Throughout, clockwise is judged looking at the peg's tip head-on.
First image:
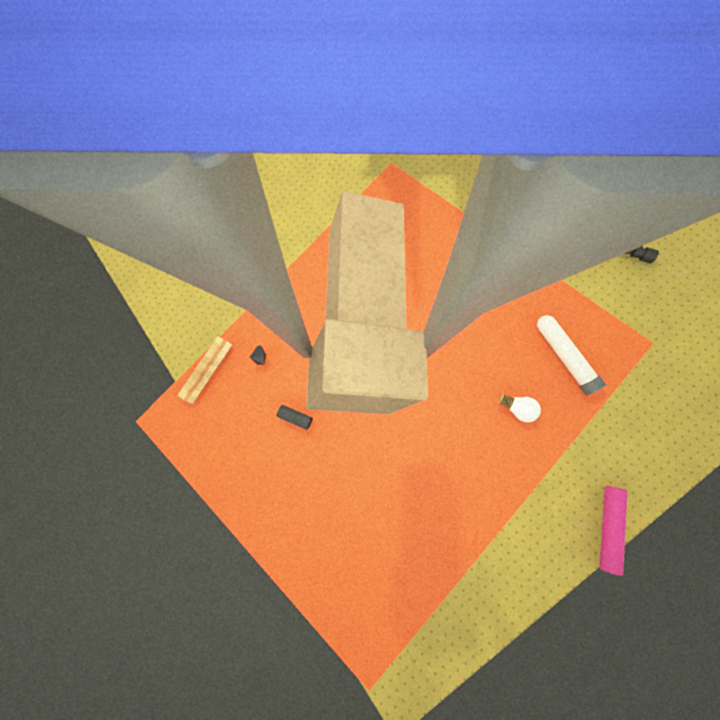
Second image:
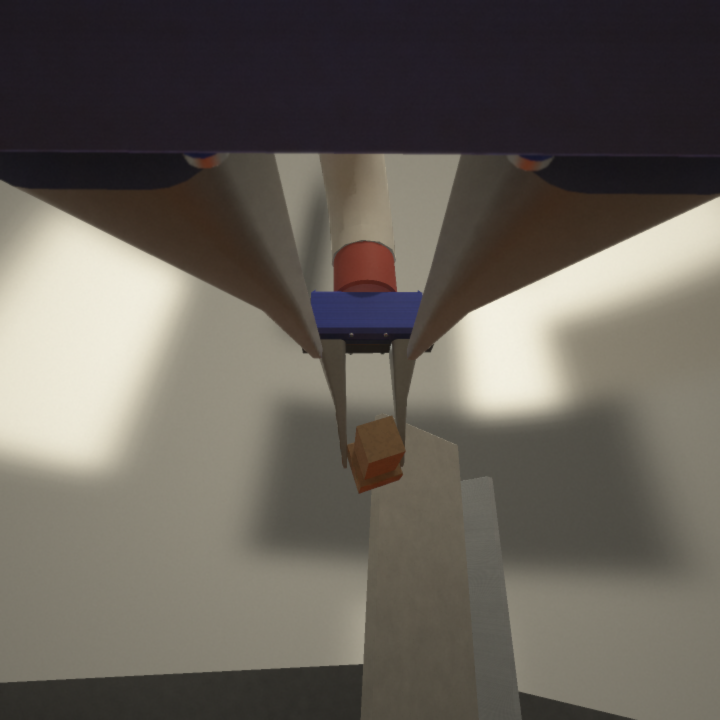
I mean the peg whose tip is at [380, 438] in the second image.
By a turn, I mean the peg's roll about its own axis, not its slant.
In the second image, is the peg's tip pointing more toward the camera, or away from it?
Toward
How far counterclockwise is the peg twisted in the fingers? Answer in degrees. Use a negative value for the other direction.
17
